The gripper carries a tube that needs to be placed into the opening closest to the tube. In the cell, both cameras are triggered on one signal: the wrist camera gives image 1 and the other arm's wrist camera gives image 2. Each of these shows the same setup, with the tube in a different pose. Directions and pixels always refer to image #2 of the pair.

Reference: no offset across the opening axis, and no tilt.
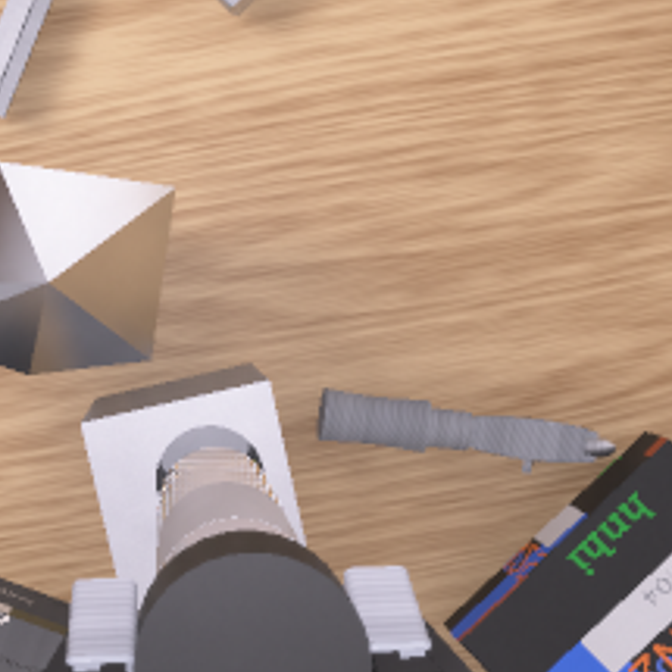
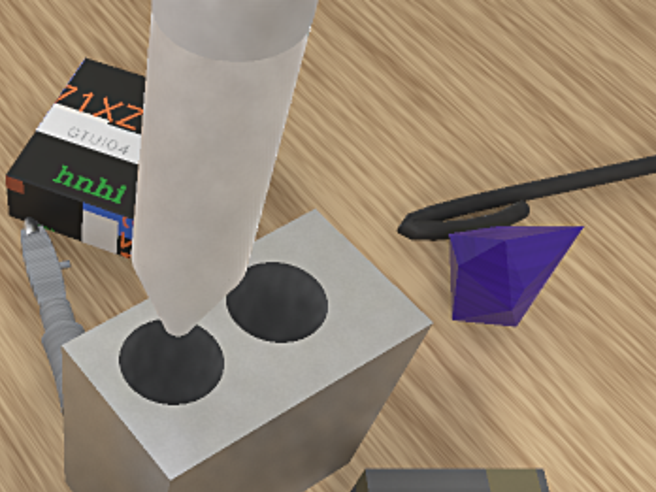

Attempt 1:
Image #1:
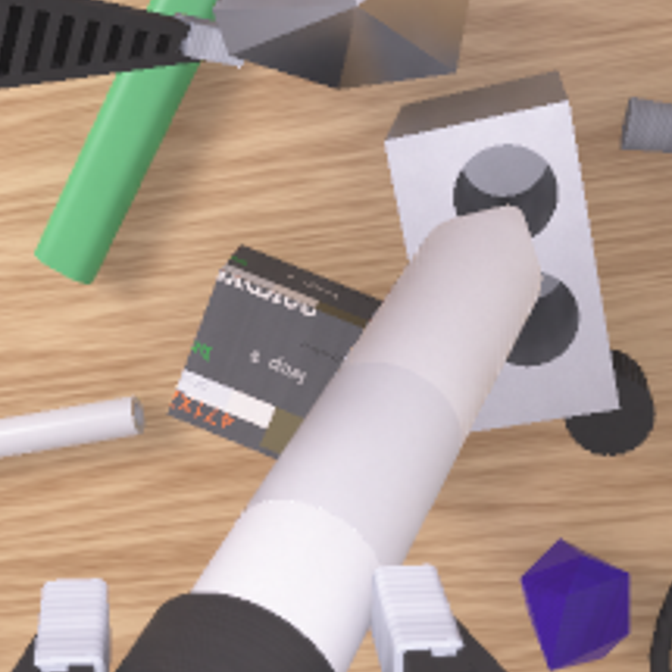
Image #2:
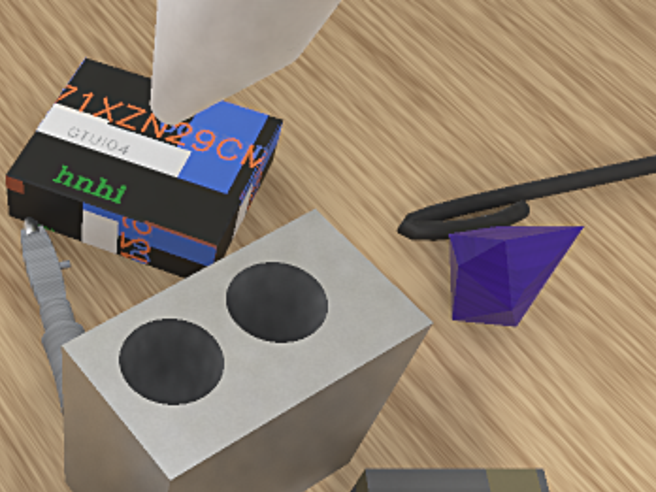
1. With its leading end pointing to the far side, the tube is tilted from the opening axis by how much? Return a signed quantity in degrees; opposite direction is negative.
5

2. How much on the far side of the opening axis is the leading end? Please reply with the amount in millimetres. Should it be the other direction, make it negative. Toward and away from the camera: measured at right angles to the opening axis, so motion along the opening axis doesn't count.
-4

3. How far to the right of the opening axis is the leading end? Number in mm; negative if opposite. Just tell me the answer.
-7

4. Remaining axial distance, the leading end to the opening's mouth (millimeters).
62 mm

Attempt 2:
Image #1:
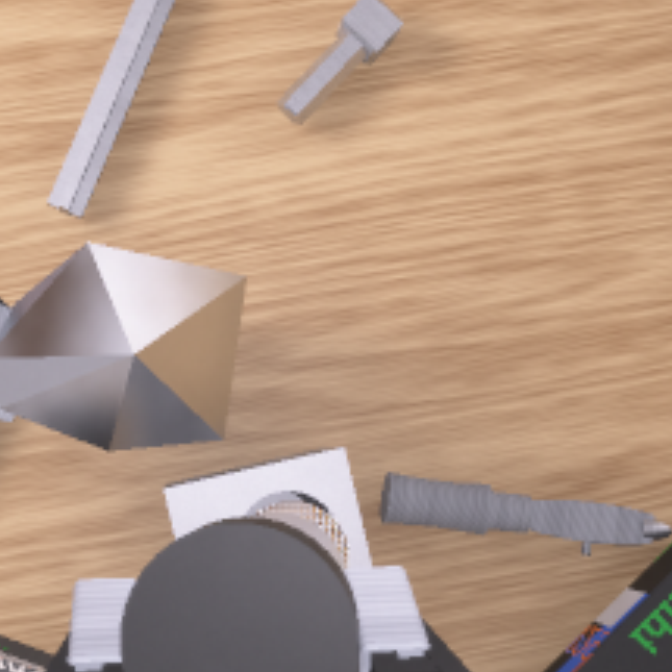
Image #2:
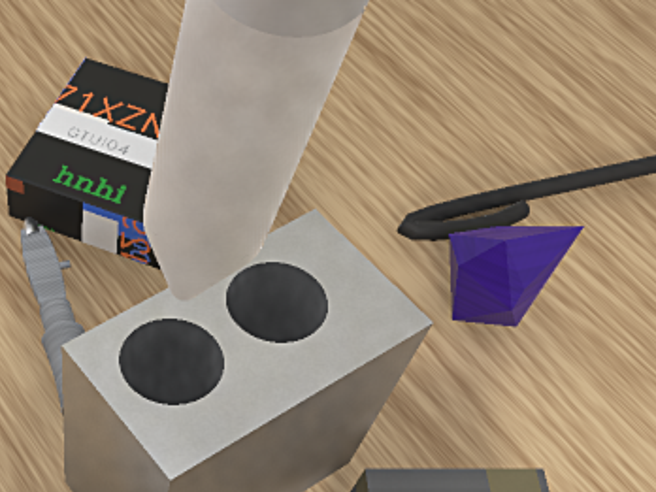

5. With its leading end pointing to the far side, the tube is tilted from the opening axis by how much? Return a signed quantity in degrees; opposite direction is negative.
7

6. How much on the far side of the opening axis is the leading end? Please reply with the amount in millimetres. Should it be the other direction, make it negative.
0

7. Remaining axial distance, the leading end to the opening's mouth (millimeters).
22 mm

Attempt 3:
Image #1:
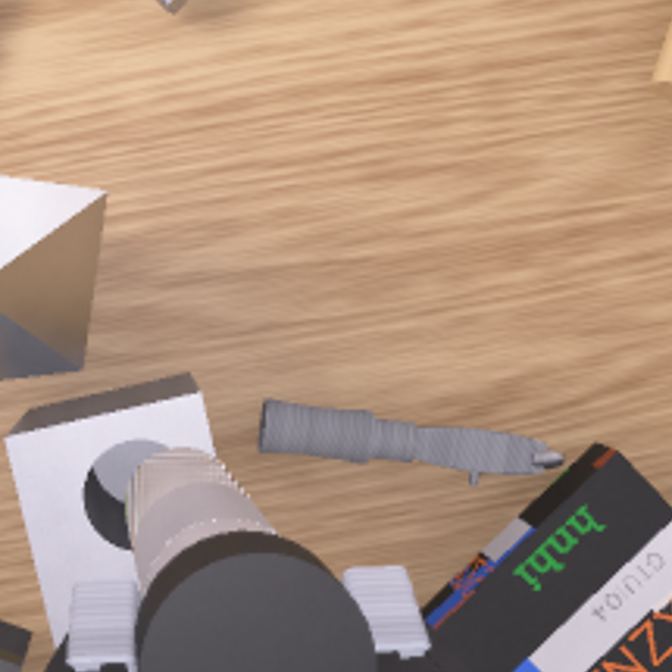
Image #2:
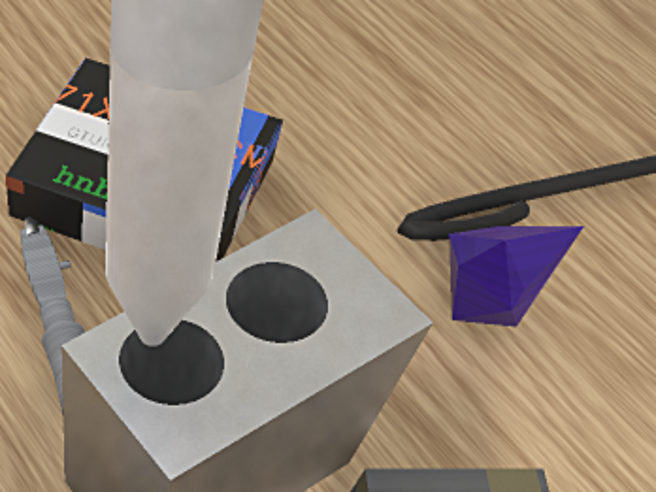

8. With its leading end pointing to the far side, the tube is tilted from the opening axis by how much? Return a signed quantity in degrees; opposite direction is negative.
-2

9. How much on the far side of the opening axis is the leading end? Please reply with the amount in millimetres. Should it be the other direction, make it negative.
5

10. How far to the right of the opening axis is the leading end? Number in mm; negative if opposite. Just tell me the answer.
-5

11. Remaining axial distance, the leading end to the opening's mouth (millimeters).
1 mm

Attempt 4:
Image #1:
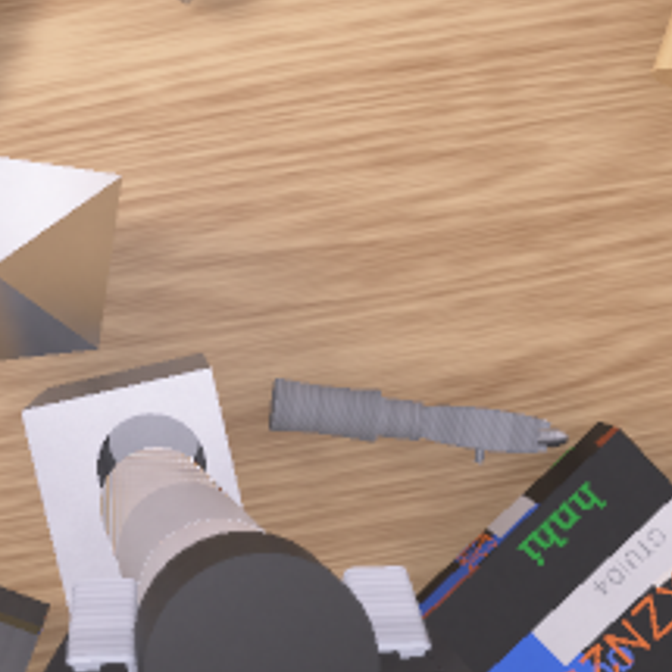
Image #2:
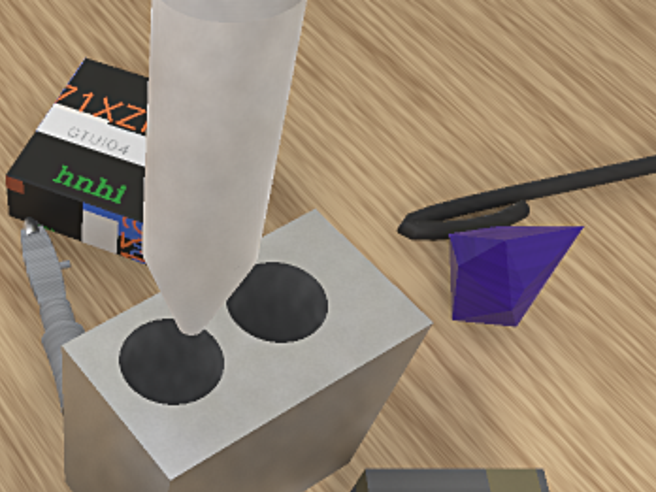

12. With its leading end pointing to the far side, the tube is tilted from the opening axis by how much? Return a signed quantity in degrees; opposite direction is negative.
-5

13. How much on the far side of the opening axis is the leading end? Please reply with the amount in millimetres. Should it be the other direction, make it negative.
1

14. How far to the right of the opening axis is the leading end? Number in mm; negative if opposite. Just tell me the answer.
3

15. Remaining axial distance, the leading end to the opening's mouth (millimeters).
11 mm
